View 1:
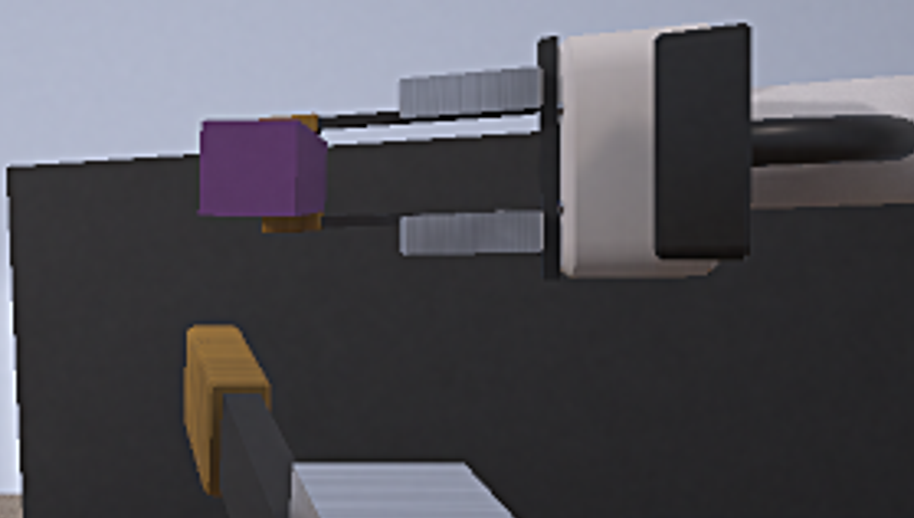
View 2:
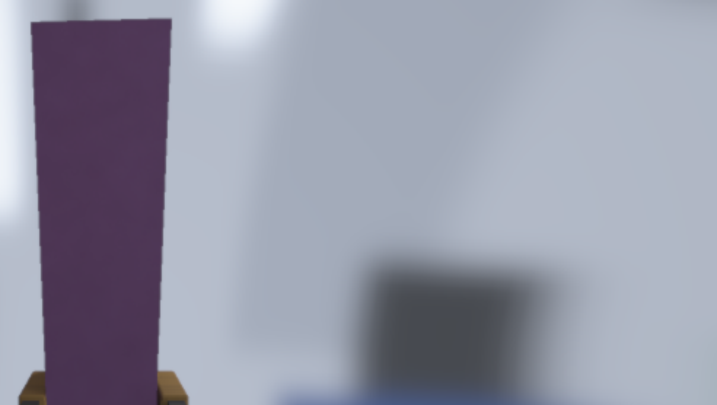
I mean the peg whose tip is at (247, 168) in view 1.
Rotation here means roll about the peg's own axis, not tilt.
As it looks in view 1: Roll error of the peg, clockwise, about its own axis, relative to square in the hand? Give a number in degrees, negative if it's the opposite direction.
+3

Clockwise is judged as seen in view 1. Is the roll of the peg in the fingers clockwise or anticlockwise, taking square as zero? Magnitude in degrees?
3° clockwise
